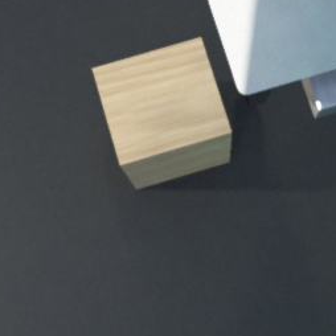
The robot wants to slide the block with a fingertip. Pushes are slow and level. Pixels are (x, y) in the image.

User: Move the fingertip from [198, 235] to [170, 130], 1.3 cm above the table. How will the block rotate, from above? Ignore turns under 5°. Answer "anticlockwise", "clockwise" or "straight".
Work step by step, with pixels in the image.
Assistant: In the image, it goes mostly up.
The center of mass is at [166, 119]. Projected to the push's height, it's at [167, 124].
The push's line passes through the center of mass.
Pushing up, through the center of mass, slides it with almost no turn.
Answer: straight
